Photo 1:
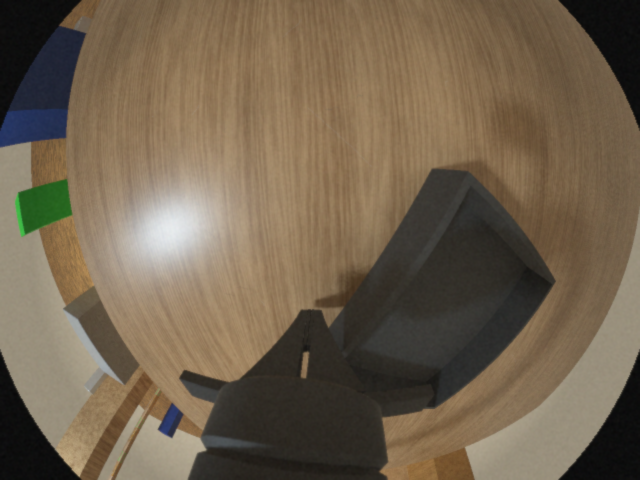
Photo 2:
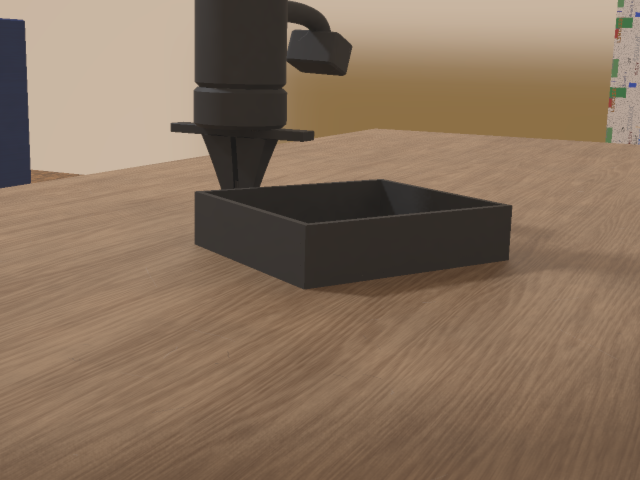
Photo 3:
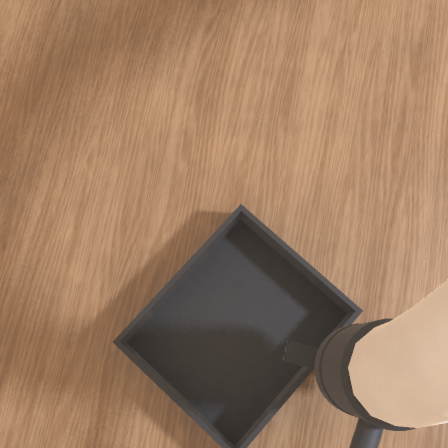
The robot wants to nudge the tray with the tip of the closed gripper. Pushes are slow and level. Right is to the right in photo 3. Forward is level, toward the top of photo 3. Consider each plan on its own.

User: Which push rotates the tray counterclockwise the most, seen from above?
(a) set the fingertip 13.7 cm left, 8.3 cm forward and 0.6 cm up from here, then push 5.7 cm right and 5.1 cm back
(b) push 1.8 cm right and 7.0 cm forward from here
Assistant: (b)
